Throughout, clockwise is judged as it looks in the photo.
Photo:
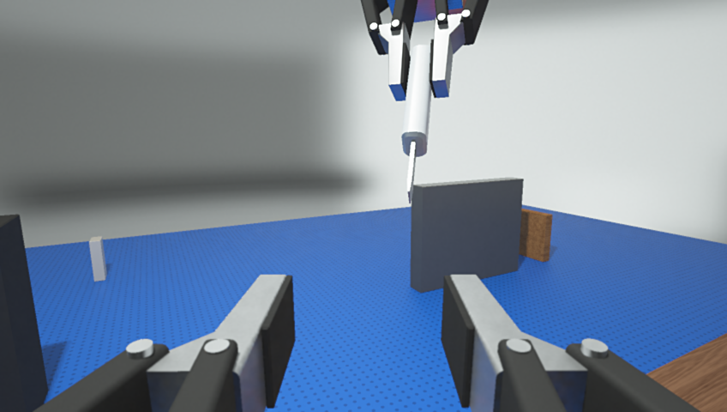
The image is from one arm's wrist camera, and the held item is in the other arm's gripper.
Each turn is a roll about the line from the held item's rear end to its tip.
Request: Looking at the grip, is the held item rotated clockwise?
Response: yes
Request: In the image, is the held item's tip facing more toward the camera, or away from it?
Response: toward
